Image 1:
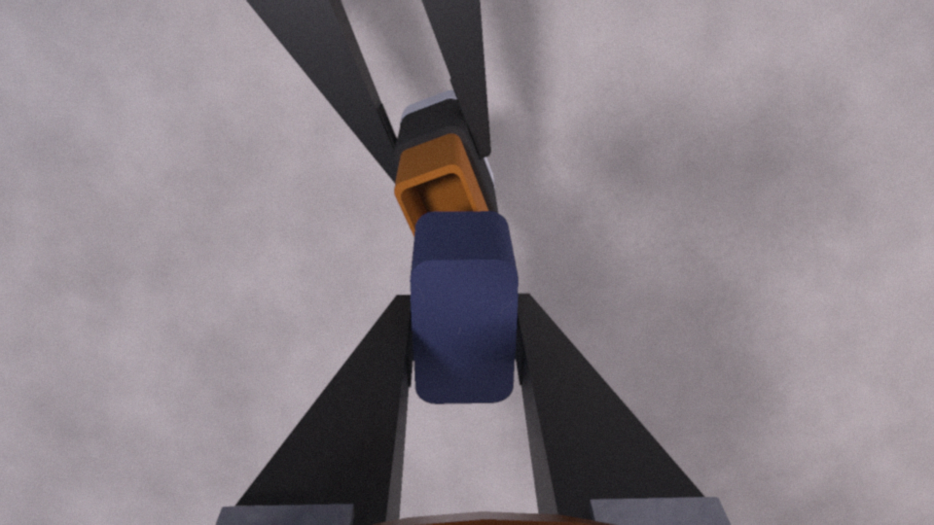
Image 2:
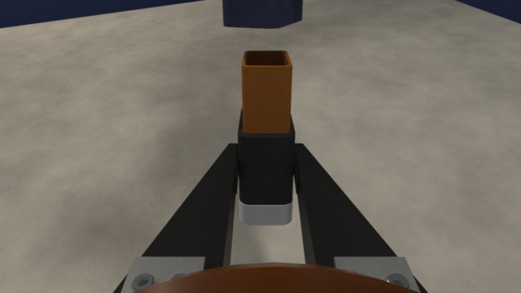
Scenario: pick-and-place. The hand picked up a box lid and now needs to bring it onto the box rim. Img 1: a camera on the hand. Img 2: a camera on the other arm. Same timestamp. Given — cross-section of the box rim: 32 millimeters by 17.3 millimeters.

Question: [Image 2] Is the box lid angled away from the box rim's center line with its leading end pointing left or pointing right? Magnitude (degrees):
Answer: 0°
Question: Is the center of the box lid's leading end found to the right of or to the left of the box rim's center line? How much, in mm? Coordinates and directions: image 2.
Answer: 0 mm
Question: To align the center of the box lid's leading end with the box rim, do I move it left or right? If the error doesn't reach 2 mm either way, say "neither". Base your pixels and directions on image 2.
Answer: neither
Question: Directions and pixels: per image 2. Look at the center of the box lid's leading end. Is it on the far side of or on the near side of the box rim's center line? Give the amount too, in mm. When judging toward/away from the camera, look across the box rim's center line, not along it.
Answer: 8 mm to the far side
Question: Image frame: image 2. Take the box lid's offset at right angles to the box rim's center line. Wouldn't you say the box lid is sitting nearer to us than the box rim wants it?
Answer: No
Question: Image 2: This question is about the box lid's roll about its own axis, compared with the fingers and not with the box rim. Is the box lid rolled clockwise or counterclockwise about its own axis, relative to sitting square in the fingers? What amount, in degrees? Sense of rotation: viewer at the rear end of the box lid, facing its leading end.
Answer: 0°
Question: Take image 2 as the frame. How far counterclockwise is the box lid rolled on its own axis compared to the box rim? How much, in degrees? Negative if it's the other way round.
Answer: -20
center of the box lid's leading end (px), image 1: [462, 280]
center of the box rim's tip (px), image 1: [448, 230]
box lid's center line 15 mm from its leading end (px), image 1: [463, 315]
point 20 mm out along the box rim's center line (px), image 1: [448, 270]
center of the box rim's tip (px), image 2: [266, 57]
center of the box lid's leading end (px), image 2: [265, 23]
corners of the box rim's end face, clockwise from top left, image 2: [244, 50], [286, 50], [293, 66], [241, 66]
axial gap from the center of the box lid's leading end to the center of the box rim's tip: 11 mm
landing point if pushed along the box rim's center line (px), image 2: [265, 53]
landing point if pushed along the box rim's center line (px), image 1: [461, 257]
